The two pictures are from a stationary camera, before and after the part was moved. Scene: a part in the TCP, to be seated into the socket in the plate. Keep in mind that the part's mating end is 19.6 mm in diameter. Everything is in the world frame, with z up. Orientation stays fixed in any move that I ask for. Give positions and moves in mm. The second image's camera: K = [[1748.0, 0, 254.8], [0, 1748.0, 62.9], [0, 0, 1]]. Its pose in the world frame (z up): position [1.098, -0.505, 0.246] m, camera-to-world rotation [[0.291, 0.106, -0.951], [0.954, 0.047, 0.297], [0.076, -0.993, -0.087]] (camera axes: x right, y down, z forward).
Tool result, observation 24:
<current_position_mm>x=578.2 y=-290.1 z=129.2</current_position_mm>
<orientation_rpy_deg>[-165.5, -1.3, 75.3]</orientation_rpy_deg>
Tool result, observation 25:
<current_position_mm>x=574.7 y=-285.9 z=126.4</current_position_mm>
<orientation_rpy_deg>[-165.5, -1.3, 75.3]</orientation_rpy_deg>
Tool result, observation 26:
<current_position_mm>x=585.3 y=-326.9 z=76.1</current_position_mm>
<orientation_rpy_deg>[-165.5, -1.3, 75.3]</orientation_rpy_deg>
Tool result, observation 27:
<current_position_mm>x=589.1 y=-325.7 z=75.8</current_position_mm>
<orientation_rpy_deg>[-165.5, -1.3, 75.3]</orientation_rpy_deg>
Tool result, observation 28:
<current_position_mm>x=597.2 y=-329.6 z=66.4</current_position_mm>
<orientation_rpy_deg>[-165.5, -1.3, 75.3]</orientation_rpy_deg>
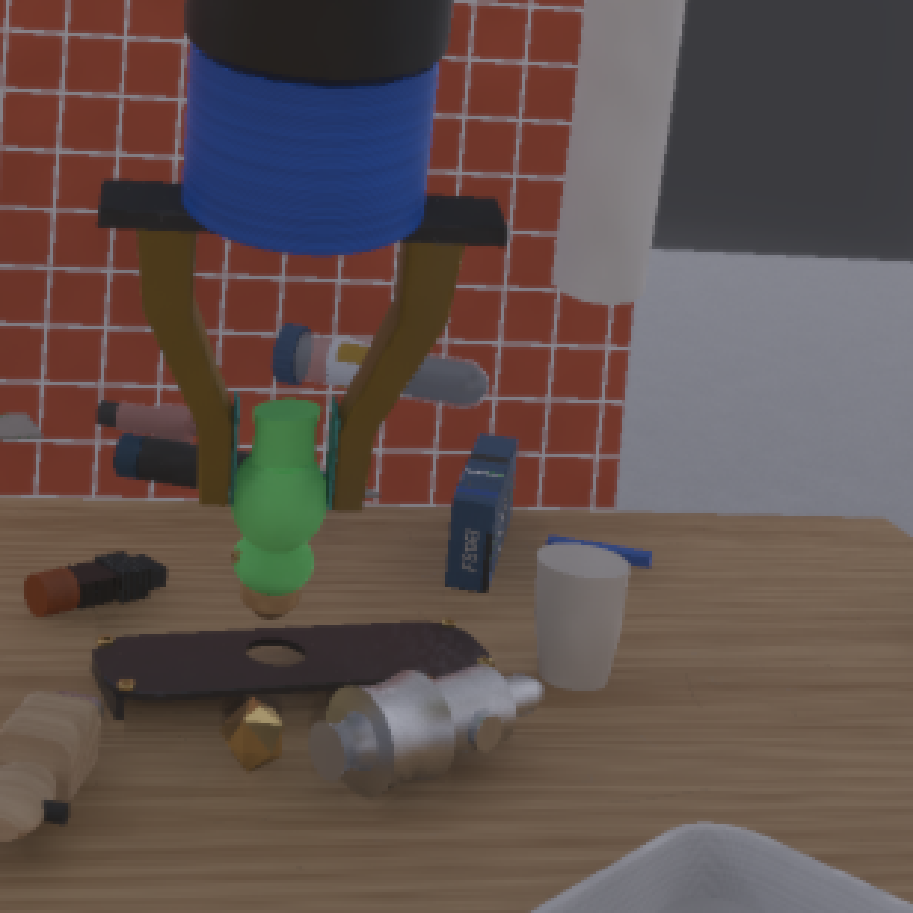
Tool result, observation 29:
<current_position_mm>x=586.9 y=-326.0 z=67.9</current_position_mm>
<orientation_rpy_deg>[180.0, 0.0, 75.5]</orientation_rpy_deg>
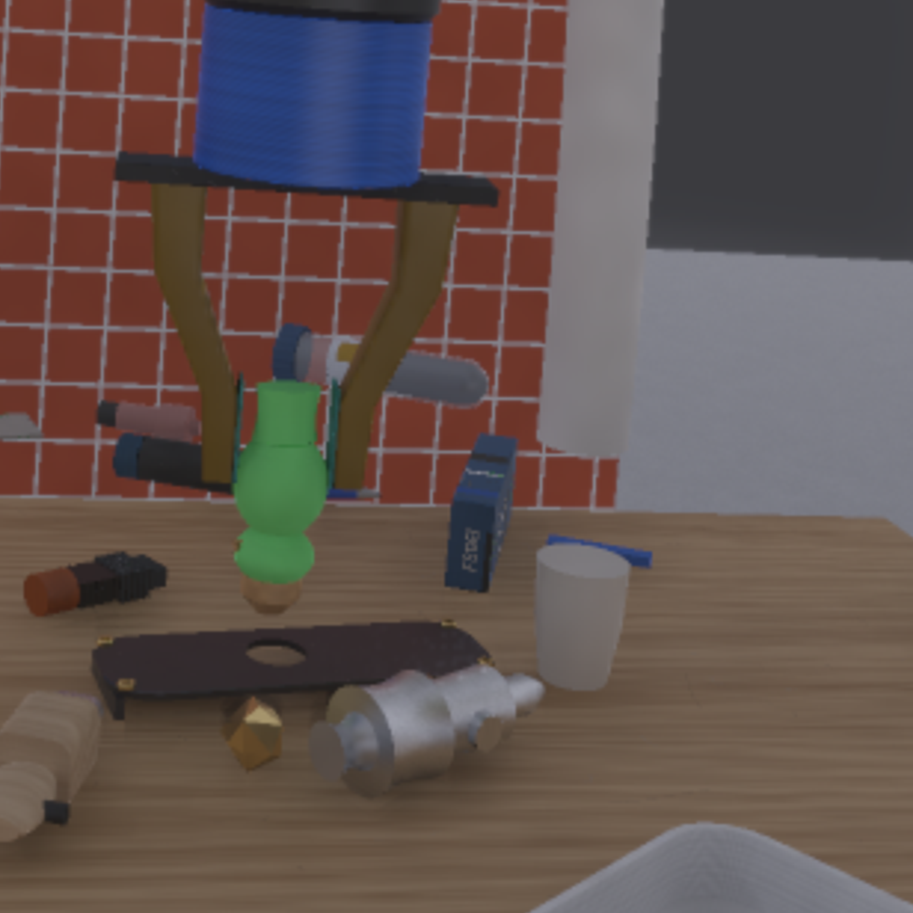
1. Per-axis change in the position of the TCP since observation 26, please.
x=1.6 y=0.9 z=-8.2

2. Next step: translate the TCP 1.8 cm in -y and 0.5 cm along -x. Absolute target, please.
x=581.9 y=-344.0 z=67.9

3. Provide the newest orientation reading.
[180.0, 0.0, 75.5]
